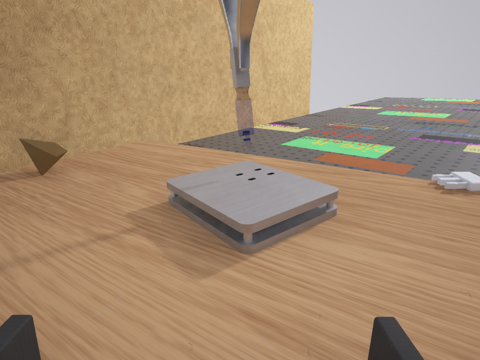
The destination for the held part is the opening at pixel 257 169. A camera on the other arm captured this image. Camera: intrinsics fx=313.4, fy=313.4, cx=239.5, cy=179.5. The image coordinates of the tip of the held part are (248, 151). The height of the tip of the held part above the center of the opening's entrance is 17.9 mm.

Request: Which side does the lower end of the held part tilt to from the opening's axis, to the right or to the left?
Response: Right
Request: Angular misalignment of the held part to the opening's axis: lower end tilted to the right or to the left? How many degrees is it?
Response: 4° right
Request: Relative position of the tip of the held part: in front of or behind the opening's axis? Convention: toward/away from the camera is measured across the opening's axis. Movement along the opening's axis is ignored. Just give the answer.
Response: In front
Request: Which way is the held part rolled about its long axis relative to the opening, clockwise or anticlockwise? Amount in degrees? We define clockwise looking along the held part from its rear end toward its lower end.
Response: Can't tell exactly from this view: probably between 37° clockwise and 28° anticlockwise. A closer look or another angle would help.
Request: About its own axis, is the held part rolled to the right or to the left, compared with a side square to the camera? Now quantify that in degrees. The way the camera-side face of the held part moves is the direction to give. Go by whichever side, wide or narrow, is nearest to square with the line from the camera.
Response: Unclear from this view: somewhere between 36° left and 30° right. I'd look again from closer, or from another side.
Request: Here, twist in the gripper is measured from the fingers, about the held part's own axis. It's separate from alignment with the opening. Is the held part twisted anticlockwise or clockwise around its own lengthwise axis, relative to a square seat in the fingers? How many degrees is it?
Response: Hard to tell from this view: somewhere between 37° clockwise and 28° anticlockwise. I'd look again from closer, or from another side.
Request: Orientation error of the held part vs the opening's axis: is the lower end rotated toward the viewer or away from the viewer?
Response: Toward
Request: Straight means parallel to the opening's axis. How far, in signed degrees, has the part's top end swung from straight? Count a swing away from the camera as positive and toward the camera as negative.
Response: +5°
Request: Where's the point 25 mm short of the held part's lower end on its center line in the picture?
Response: (245, 118)
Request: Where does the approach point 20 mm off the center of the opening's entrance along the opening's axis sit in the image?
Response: (257, 145)
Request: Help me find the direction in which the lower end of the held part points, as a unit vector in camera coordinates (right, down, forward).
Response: [0.10, 0.97, 0.23]
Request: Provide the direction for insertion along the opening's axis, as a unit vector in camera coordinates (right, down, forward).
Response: [0.03, 0.95, 0.32]
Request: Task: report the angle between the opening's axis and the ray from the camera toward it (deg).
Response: 73
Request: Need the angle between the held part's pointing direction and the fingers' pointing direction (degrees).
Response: 9
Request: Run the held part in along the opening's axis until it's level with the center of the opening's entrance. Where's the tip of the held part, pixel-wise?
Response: (248, 172)
